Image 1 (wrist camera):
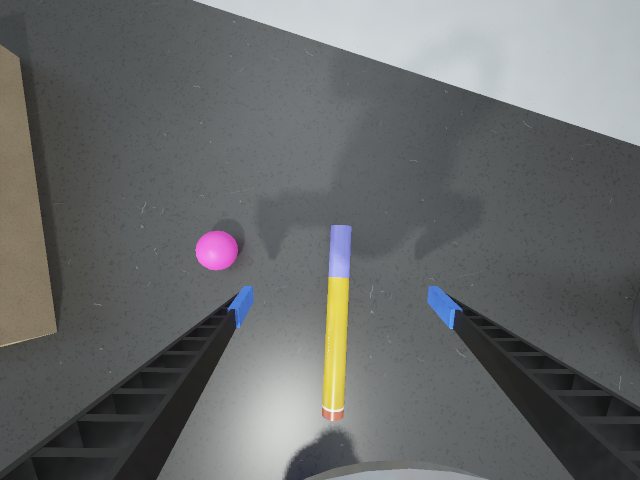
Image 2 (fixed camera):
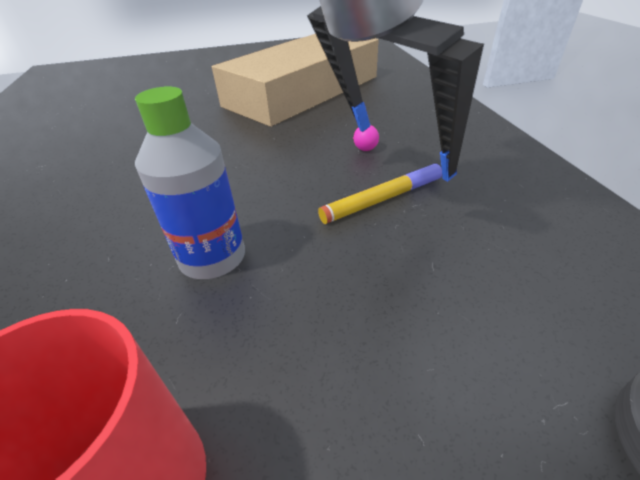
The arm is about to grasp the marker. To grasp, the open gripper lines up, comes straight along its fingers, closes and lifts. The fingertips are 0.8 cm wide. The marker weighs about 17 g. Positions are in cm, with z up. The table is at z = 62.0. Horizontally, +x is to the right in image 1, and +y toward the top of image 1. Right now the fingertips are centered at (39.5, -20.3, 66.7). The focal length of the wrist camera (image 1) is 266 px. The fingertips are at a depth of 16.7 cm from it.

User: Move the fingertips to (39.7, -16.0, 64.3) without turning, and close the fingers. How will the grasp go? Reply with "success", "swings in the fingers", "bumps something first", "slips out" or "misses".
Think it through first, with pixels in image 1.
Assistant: Open fingertips: (266, 232) and (414, 232)
Their height above the table: 2.3 cm
Way in: clear.
Between the pads: nothing. They close 0.6 cm short of it.
Answer: misses

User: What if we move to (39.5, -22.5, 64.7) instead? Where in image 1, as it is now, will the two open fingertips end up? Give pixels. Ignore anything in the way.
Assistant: (260, 324) and (417, 324)

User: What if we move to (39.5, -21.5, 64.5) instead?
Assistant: (261, 309) and (416, 309)

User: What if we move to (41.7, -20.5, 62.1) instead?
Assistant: (295, 291) and (432, 292)

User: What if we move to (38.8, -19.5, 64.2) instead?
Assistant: (253, 279) and (403, 280)
